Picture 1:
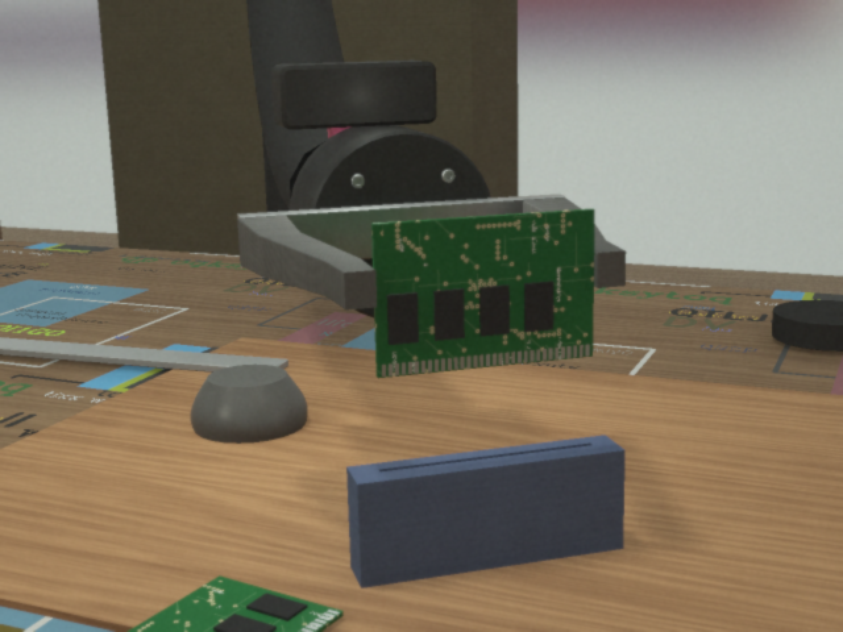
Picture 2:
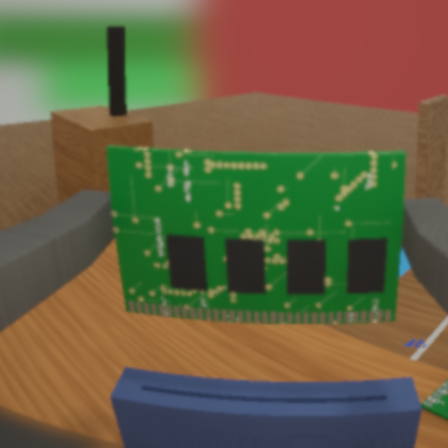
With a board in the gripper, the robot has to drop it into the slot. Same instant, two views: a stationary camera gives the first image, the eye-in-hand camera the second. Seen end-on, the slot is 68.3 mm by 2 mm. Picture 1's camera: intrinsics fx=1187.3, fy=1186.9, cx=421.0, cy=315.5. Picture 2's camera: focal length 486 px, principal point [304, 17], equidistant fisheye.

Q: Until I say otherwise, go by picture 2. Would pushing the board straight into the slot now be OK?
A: Yes. It's lined up and straight, so guide it straight in.
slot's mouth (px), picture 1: [488, 457]
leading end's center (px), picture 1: [487, 366]
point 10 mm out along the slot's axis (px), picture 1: [487, 426]
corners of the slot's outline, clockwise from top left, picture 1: [381, 469], [587, 443], [590, 445], [383, 471]
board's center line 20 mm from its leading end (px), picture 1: [486, 301]
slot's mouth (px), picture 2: [261, 399]
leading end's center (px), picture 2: [257, 322]
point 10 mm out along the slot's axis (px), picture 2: [260, 374]
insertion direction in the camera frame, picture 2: [0.00, 1.00, 0.00]
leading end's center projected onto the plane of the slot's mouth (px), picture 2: [261, 400]
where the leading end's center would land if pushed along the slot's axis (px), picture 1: [487, 456]
